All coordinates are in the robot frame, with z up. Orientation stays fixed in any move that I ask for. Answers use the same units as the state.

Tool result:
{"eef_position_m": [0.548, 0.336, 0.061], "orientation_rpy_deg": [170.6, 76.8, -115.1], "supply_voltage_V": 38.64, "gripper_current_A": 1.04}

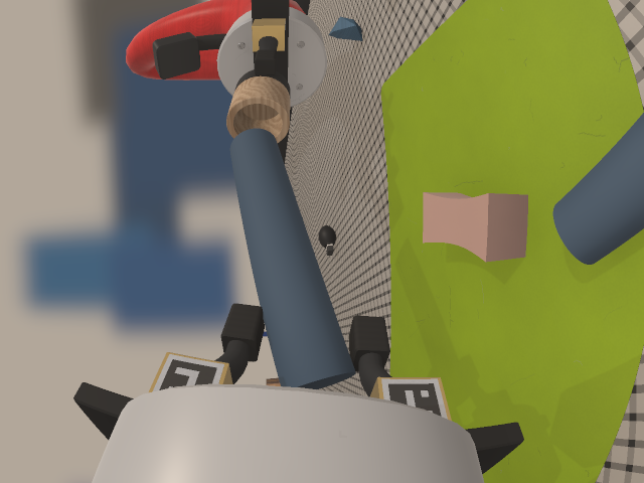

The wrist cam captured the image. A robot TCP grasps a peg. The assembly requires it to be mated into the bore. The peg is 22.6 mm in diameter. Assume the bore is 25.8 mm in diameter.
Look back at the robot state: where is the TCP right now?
[0.548, 0.336, 0.061]
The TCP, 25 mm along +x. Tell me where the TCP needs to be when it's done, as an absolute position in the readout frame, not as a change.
[0.573, 0.336, 0.061]
